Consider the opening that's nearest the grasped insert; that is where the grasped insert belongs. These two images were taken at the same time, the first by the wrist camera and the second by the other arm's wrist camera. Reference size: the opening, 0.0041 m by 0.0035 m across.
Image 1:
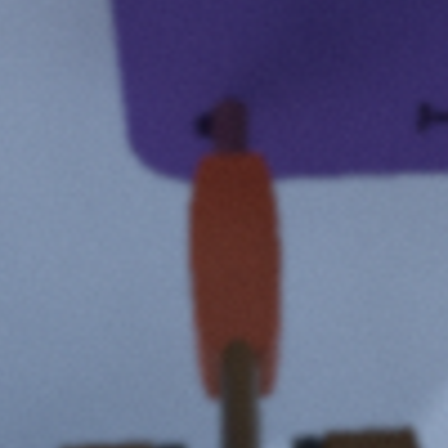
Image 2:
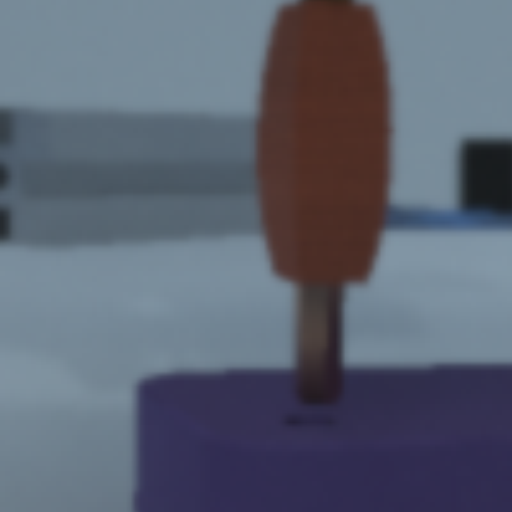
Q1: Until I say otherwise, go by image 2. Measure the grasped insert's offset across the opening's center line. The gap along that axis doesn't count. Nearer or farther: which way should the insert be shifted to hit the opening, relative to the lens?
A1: Nearer

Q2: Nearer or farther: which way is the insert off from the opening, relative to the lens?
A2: Farther

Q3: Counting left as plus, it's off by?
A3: -1 mm

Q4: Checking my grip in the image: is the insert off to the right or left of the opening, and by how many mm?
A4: Right, 1 mm

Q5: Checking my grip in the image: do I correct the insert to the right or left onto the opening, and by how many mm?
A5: Left, 1 mm
